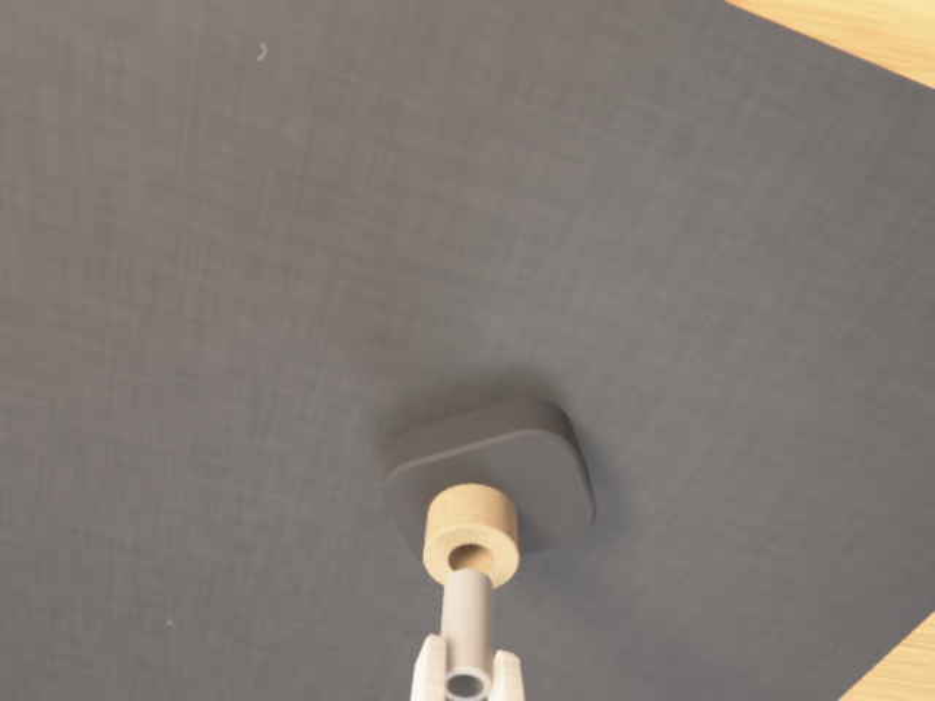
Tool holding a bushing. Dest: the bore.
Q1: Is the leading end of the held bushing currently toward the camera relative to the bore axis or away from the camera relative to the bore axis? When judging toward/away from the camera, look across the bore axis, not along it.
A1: Toward
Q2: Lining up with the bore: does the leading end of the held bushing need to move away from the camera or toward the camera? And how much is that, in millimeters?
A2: Away, 1 mm
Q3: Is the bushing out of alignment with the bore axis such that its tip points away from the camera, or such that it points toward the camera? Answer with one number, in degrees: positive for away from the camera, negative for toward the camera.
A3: 1
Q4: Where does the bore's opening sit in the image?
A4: [471, 560]
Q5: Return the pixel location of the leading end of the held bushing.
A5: [468, 586]
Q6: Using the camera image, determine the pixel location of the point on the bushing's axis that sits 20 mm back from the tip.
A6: [465, 678]
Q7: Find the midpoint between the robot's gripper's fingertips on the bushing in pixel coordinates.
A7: [467, 655]
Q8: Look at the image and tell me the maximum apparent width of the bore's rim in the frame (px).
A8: 47 px
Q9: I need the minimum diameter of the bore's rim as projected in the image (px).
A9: 33 px
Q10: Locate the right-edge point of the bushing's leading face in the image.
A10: [492, 586]
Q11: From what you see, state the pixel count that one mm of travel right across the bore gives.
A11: 4.7
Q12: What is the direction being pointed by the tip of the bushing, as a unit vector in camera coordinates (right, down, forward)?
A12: [0.03, -0.48, 0.88]
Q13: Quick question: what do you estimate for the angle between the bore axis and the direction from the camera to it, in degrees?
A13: 48°
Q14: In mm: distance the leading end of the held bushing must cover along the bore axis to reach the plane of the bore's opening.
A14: 7 mm
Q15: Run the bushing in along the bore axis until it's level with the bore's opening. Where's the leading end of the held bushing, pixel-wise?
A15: [469, 557]
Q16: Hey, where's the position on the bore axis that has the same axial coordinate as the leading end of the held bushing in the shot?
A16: [470, 588]
